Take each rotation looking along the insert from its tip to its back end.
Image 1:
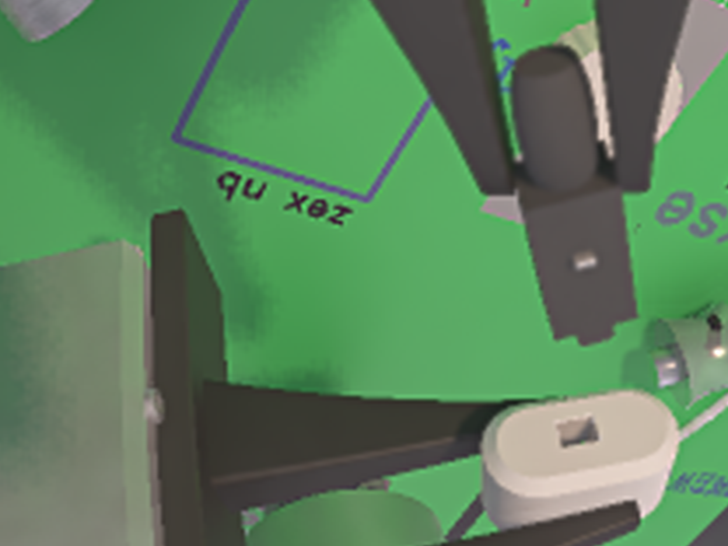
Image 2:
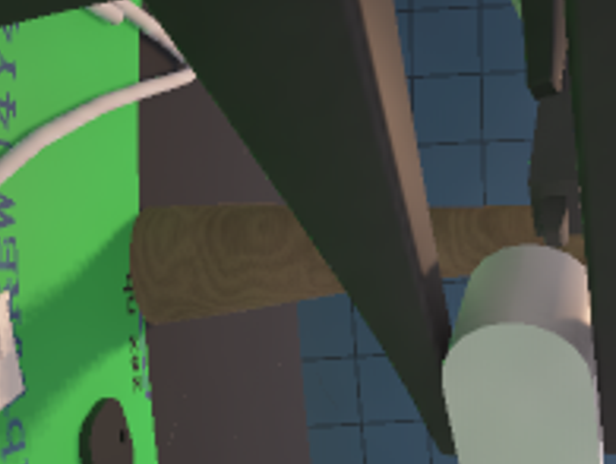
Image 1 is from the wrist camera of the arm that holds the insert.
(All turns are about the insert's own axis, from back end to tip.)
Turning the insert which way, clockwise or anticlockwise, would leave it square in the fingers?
Anticlockwise
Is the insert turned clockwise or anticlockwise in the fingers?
Clockwise
